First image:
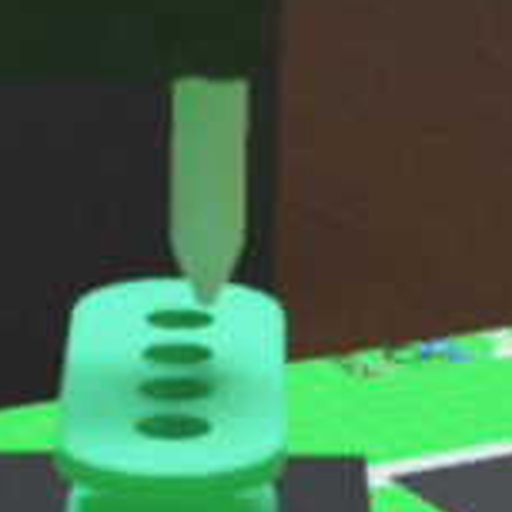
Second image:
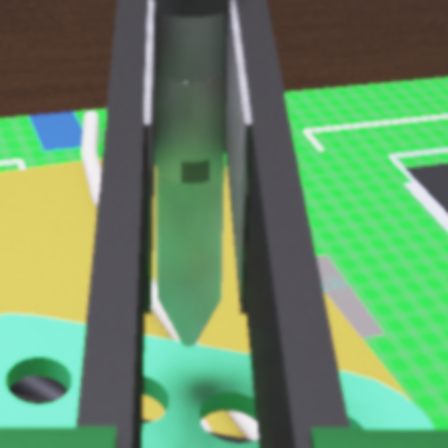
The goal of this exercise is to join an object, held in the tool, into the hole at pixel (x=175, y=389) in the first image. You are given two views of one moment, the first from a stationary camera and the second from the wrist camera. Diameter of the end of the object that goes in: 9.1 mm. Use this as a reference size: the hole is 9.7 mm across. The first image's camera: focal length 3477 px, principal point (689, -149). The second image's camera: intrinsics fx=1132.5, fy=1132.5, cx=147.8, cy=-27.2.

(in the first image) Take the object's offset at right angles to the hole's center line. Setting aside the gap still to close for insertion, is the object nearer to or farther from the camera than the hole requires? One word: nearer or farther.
farther

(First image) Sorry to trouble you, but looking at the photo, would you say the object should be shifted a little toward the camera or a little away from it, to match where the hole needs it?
toward

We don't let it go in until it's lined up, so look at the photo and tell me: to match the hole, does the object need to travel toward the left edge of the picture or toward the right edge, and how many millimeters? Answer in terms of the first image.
Toward the left edge, 3.6 mm

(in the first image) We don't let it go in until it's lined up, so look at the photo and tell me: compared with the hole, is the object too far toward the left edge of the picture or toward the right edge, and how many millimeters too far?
Toward the right edge, 3.6 mm

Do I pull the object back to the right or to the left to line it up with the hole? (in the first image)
left

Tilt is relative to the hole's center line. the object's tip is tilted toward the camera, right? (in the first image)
yes

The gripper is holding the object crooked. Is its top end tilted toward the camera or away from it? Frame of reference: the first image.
away
